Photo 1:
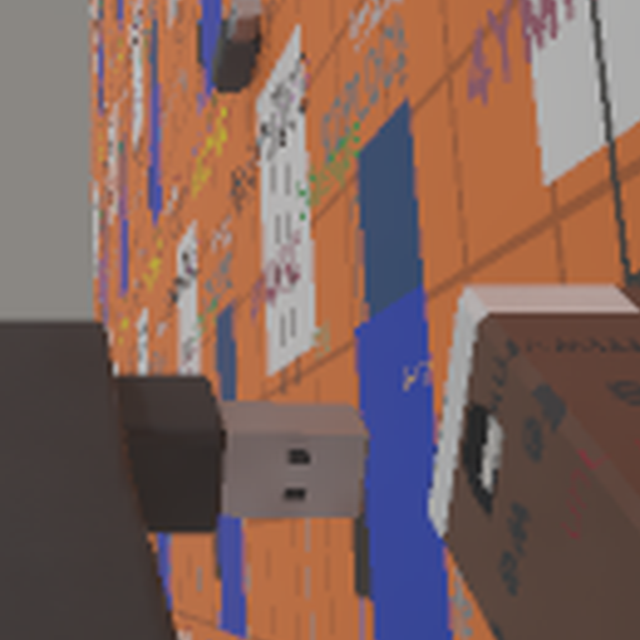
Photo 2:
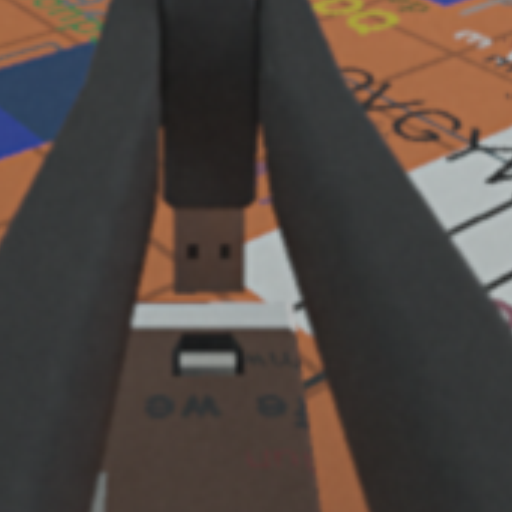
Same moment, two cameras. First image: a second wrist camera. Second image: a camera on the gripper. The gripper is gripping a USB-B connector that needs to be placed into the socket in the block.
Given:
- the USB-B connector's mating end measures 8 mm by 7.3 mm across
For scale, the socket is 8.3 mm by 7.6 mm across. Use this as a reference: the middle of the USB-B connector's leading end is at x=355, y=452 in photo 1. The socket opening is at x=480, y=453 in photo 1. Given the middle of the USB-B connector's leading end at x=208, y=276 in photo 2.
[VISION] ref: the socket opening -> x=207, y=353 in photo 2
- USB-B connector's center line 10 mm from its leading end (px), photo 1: x=237, y=451
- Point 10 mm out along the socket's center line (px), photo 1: x=362, y=452
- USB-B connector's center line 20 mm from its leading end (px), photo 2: x=208, y=119
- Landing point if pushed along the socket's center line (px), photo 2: x=207, y=353
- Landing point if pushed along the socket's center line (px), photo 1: x=480, y=453

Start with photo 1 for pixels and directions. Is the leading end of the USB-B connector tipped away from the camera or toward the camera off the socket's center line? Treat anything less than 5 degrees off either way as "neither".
neither

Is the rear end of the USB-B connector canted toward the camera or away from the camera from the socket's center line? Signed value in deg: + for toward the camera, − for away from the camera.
0

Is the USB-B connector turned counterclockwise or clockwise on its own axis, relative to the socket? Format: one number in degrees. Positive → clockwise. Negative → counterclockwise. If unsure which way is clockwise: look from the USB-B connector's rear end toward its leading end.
0
